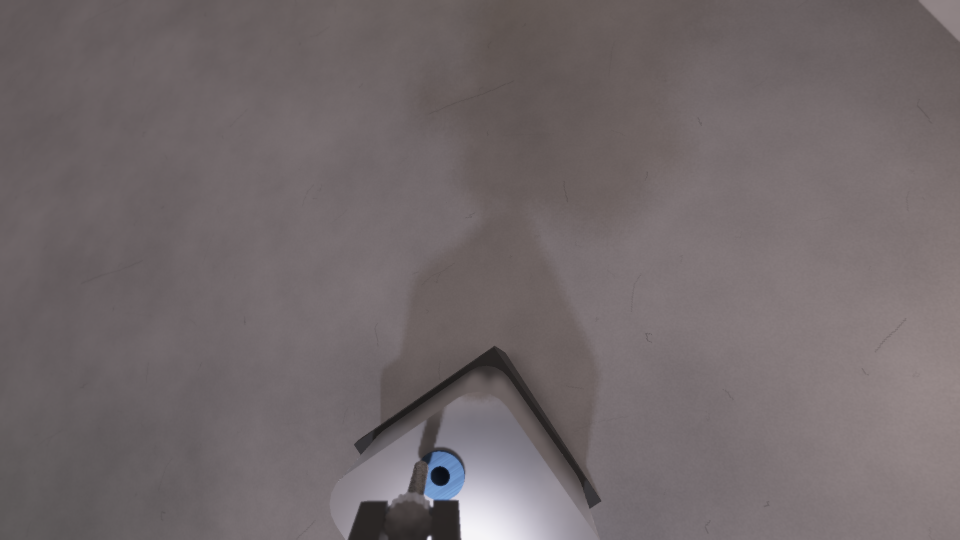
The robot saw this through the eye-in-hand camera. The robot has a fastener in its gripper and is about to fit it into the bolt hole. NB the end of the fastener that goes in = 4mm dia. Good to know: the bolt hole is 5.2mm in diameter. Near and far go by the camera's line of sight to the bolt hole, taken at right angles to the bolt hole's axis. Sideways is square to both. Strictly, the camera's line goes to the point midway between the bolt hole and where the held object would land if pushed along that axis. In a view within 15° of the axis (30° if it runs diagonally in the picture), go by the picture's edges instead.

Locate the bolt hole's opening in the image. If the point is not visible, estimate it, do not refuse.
(440, 476)
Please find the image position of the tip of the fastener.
(421, 467)
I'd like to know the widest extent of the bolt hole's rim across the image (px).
20
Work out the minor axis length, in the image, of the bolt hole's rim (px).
19
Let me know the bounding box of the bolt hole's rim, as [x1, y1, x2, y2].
[430, 466, 450, 486]
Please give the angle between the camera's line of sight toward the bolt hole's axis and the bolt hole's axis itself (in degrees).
24
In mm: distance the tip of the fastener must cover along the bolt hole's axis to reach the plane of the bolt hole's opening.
1.9 mm
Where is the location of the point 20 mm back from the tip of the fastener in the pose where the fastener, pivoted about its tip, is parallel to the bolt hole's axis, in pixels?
(403, 505)
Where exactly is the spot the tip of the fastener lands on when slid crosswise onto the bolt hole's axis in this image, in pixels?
(439, 479)
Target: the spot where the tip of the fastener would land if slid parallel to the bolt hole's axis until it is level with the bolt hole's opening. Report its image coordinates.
(422, 465)
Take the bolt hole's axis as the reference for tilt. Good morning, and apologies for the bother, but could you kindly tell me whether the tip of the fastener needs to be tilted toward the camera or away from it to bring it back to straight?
Toward
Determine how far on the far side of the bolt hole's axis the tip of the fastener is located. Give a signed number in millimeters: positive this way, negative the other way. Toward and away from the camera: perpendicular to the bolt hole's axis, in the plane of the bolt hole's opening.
-0.7
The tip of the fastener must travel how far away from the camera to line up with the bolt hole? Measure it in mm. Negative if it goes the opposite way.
0.7
